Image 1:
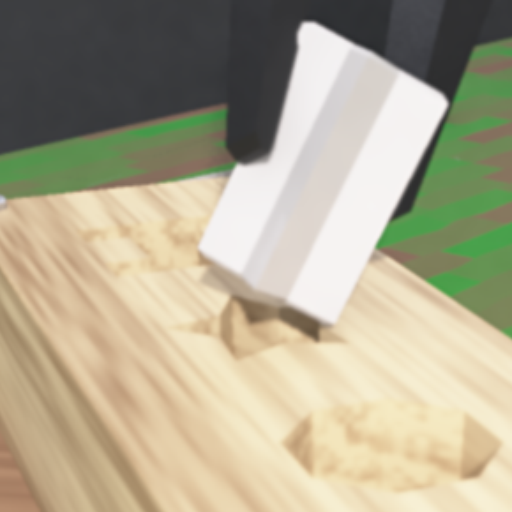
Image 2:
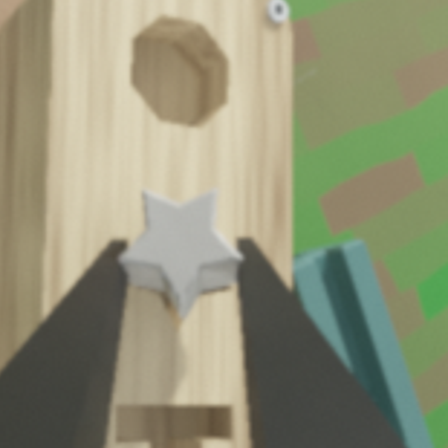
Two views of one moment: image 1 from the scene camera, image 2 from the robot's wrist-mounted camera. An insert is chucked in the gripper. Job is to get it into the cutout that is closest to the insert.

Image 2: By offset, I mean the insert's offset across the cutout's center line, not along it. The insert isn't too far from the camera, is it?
No, it isn't.

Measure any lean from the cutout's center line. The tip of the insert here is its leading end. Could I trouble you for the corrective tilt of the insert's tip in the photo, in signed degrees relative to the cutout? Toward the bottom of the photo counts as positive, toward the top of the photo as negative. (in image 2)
-9°

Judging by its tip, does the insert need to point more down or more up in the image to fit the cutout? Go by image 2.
up

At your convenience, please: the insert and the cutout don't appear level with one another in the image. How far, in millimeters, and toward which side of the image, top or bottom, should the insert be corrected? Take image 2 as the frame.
Toward the top, 1 mm

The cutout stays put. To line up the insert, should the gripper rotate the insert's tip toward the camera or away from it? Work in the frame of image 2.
Rotate the tip 28° toward the camera.
